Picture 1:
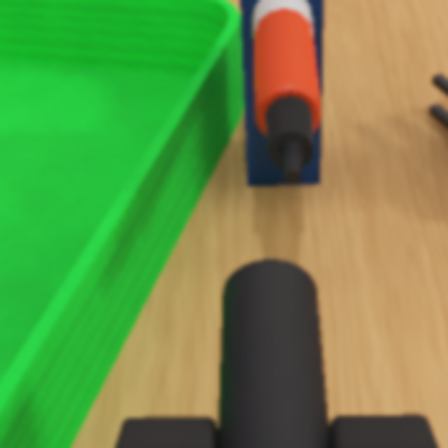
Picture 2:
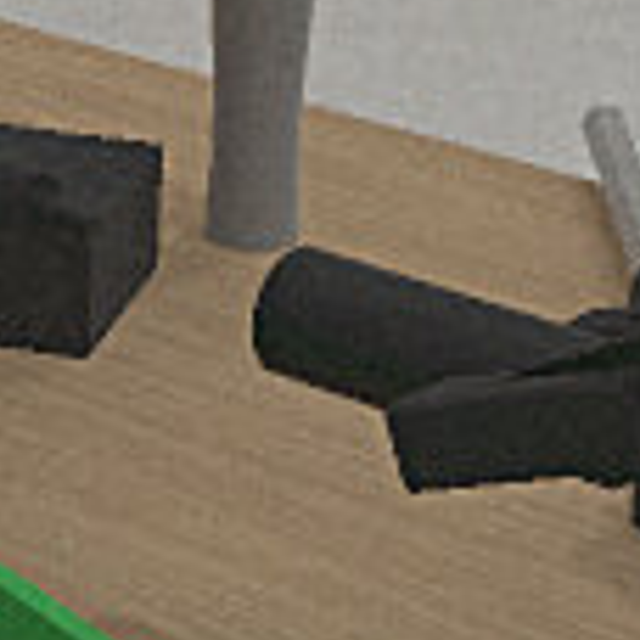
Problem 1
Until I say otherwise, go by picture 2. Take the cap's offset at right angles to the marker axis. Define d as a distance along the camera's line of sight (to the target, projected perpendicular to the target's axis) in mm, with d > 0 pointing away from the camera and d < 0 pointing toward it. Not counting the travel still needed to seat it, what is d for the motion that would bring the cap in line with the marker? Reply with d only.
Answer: 3
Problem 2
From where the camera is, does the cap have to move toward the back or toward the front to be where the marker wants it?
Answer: back
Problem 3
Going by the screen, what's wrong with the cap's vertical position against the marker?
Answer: It's low
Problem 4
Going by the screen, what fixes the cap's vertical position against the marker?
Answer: Bring it higher
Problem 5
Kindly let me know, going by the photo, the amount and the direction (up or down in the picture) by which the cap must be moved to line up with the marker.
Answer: Up, 2 mm
